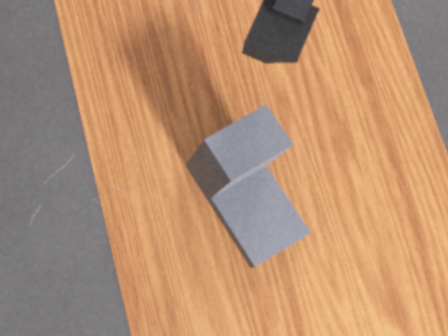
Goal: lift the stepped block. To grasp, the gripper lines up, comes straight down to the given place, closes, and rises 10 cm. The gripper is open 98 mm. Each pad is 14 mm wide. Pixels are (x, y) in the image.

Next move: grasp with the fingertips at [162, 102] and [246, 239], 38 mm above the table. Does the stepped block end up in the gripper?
Yes.
